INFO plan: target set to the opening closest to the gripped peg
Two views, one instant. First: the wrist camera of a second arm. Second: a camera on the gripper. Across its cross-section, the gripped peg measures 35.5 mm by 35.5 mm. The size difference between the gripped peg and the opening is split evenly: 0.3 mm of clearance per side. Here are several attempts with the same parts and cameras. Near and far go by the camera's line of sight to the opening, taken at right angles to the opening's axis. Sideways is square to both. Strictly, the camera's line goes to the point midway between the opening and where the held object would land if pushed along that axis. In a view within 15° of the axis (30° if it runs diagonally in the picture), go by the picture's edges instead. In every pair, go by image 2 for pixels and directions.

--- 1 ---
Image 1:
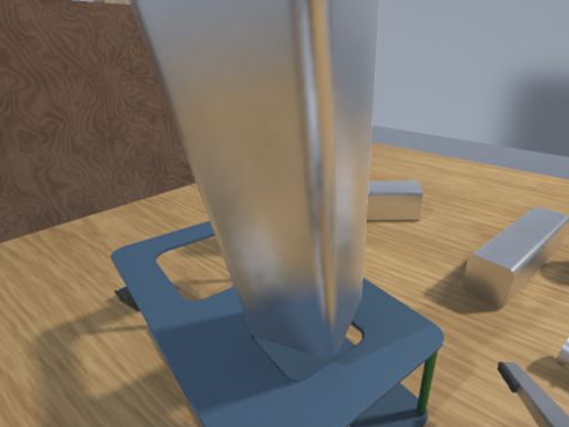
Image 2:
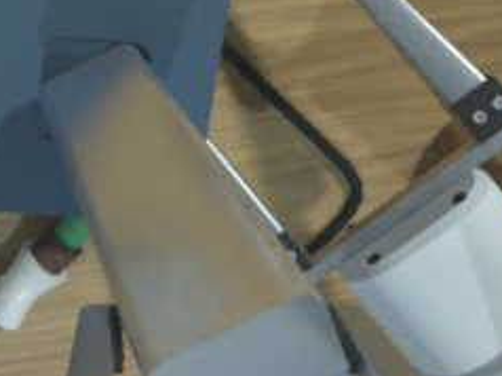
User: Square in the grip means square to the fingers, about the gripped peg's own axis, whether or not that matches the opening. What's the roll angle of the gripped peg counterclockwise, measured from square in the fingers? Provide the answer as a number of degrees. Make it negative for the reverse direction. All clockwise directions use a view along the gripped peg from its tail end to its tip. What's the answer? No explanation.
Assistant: 23.7

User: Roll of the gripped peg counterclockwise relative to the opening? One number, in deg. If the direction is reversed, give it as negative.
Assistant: 30.2
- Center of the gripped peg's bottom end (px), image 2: (104,107)
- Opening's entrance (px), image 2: (92,93)
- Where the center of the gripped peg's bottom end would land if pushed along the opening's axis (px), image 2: (101,93)
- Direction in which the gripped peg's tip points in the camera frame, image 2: [-0.21, -0.44, 0.87]
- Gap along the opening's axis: 15 mm

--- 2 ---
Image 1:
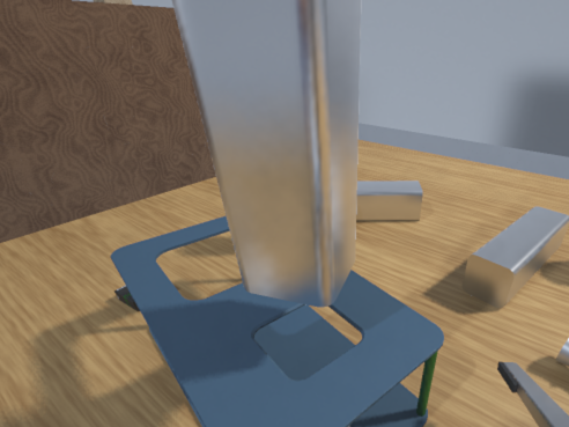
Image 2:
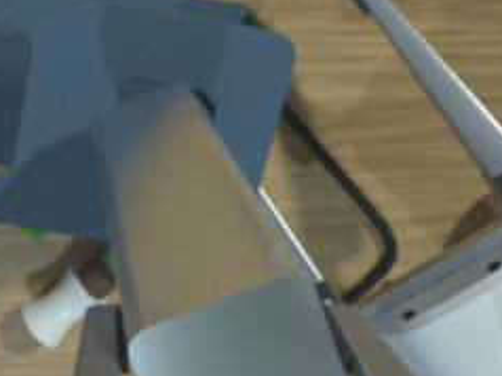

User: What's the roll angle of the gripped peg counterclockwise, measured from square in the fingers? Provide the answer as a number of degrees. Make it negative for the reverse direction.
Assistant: 22.1

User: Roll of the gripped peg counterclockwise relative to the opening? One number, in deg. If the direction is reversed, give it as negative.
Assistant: 32.8
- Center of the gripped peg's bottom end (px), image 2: (154,143)
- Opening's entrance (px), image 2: (159,132)
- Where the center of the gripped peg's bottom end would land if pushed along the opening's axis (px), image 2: (148,118)
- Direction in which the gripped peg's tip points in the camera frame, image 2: [-0.05, -0.32, 0.95]
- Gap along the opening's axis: 28 mm

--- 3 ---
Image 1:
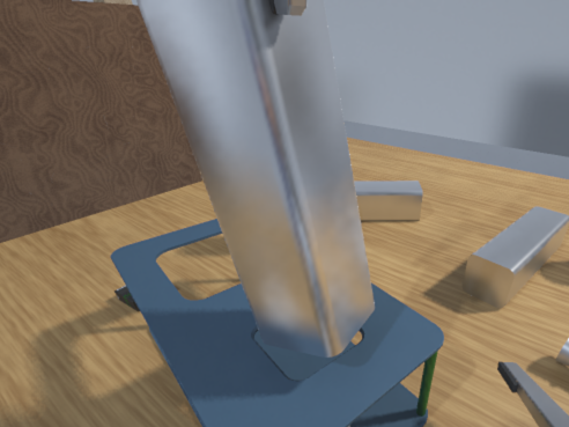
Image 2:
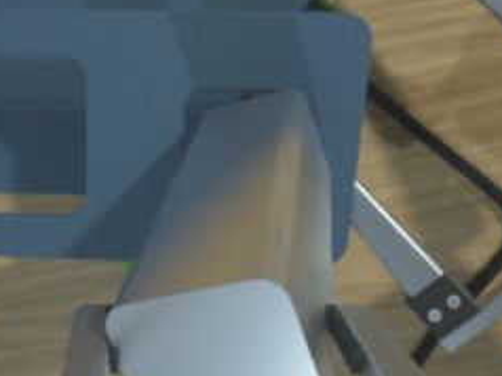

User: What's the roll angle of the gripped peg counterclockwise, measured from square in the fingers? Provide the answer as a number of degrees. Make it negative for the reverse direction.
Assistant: 22.0

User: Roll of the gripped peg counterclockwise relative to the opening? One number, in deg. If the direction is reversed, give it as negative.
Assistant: 21.9
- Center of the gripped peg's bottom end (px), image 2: (264,148)
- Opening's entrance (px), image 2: (235,141)
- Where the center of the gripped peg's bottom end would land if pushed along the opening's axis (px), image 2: (259,137)
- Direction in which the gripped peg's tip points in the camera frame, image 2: [0.29, -0.30, 0.91]
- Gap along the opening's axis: 11 mm
